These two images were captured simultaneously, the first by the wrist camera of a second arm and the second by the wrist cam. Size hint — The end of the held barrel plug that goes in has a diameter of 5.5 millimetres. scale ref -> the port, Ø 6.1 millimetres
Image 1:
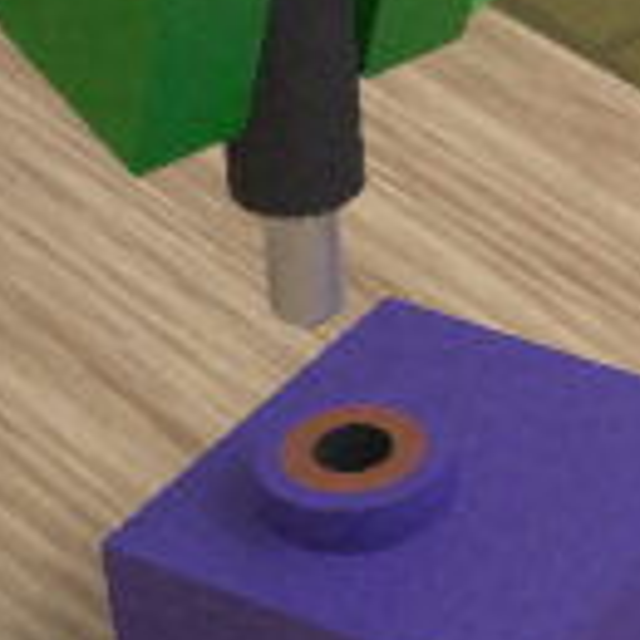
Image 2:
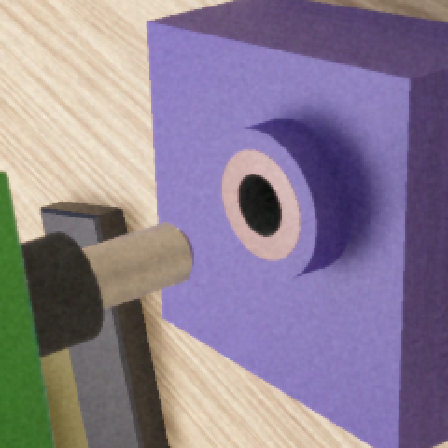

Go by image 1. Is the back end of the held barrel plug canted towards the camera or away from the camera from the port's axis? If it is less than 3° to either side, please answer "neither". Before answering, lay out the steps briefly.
Tip at (308, 312)
20 mm back along its center line: (287, 71)
If it were straight, that would be at (280, 72)
The difference has a component of 0.9 px away from the camera
At about 7.15 px/mm, that's 0.9 / 7.15 = 0.1 mm
Its back end leans asin(0.1 / 20) = 0° that way
=> neither
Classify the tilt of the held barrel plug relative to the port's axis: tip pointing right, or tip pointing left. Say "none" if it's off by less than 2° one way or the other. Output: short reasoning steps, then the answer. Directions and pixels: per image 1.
Tip at (308, 312)
20 mm back along its center line: (287, 71)
If it were straight, that would be at (280, 72)
The difference has a component of 6.8 px right
At about 14.75 px/mm, that's 6.8 / 14.75 = 0.5 mm
Its back end leans asin(0.5 / 20) = 1° that way, so its tip points left
=> none
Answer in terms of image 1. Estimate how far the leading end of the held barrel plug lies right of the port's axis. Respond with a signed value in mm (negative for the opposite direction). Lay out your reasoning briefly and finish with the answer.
Tip at (308, 312), port at (353, 448)
Gap along the axis ≈ 11.1 mm
Pushed straight in, it lands at (323, 435)
Its miss has a component of 28.4 px left
Scale that way ≈ 13.71 px/mm
Offset = 28.4 / 13.71 = 2.1 mm
=> -2.1
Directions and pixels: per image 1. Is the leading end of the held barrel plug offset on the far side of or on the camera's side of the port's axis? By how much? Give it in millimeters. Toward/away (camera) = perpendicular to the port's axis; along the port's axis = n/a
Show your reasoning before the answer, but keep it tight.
Image 1: tip at (308, 312), port at (353, 448)
Image 2: tip at (181, 249), port at (259, 205)
Let g be the gap along the axis, d the offset away from image 1's camera, and s the offset to the right in image 1
s ≈ -2.1 mm
In image 1 it looks 10.1 mm out along the axis: 0.8 g + 0.59 d = 10.1
In image 2 it looks 1.6 mm across the axis (down is positive): 0.98 d + 0.21 s = 1.6
Solving: g = 11.1 mm, d = 2.1 mm
=> 2.1 mm to the far side
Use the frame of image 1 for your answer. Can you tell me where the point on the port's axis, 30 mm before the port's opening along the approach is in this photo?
(314, 98)
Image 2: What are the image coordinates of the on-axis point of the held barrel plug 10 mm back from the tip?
(82, 282)
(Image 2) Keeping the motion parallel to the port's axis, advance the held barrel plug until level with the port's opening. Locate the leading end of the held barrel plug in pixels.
(281, 217)
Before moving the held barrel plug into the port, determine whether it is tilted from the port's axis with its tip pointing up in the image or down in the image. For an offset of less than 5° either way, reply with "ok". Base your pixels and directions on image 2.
ok
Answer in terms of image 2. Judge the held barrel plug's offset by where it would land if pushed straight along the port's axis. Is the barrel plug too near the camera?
Yes
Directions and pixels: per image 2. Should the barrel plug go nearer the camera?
No
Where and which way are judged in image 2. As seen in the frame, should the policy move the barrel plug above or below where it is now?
Above
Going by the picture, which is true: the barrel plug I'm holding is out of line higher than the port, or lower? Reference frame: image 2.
lower
